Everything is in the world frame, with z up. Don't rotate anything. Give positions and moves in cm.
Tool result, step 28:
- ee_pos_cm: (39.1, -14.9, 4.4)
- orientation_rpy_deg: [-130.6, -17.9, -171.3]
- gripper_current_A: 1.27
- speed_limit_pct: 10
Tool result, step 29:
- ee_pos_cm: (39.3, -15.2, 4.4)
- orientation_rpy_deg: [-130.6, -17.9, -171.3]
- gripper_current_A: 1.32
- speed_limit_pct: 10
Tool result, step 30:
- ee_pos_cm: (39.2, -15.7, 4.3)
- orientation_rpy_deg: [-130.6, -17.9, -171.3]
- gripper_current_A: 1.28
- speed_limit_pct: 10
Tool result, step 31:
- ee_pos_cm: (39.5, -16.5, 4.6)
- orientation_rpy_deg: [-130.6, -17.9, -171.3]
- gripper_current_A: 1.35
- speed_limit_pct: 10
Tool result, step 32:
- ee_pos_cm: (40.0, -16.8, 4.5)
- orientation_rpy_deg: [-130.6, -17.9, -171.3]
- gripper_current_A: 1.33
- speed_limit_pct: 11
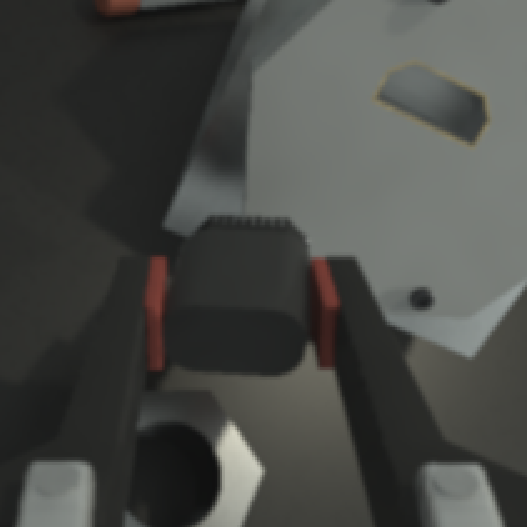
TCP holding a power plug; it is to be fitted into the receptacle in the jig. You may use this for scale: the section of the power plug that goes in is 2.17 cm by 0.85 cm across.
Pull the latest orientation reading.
[-130.6, -17.9, -171.3]
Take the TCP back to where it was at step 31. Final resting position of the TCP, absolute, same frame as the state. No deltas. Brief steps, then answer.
Now at (40.0, -16.8, 4.5)
Move by (-0.5, 0.3, 0.1)
x: 40.0 - 0.5 = 39.5
y: -16.8 + 0.3 = -16.5
z: 4.5 + 0.1 = 4.6
=> (39.5, -16.5, 4.6)
